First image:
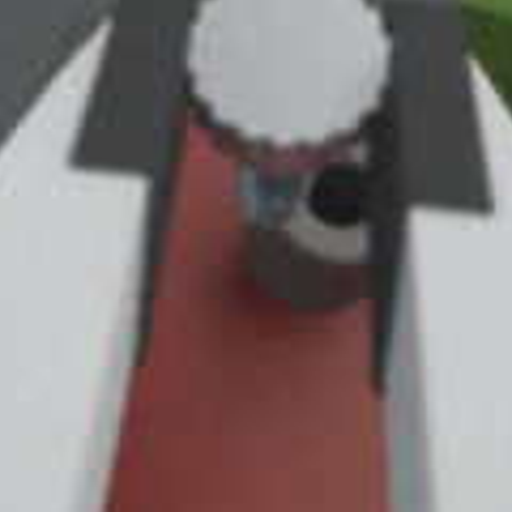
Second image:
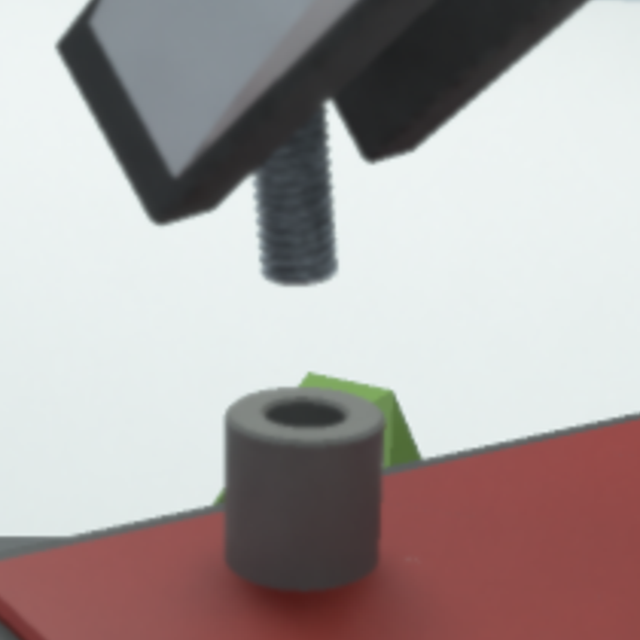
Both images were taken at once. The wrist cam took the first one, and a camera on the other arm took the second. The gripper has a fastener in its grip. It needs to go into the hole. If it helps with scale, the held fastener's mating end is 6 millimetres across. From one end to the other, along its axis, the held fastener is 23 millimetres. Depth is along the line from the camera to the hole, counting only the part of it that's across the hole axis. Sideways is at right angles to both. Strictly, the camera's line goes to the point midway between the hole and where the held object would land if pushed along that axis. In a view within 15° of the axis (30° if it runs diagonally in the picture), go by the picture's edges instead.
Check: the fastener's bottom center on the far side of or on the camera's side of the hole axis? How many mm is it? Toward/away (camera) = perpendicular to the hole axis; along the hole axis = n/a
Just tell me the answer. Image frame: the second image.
12.1 mm to the camera's side
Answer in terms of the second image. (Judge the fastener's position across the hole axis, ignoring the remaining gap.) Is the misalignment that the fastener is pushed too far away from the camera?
No
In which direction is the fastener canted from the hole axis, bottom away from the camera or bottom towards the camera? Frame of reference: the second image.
away
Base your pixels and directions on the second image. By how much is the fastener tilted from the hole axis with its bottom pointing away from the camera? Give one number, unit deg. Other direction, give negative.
4
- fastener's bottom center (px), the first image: (269, 193)
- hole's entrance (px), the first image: (341, 192)
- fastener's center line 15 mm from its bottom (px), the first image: (280, 108)
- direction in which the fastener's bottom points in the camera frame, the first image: [0.03, 0.49, 0.87]
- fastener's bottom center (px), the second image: (299, 273)
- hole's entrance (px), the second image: (305, 412)
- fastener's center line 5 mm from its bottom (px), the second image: (294, 210)
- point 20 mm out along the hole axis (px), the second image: (311, 183)
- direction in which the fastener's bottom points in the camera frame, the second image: [-0.03, 0.88, 0.47]
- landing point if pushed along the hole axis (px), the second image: (295, 466)
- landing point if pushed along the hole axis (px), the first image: (239, 264)
